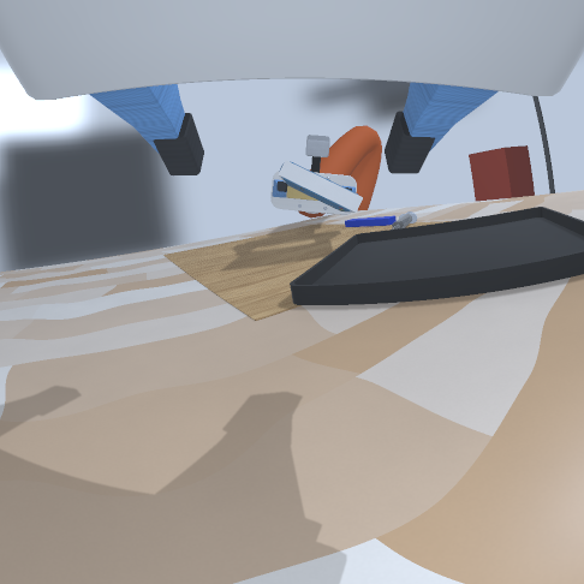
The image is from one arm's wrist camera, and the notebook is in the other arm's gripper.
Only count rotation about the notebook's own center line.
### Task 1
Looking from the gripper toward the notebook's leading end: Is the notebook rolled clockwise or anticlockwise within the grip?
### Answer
anticlockwise

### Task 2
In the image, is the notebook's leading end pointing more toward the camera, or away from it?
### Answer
toward

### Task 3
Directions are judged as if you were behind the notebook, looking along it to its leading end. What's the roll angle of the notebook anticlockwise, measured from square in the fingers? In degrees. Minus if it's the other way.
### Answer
+21

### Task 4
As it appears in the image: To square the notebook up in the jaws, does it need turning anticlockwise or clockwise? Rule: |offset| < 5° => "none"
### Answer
anticlockwise
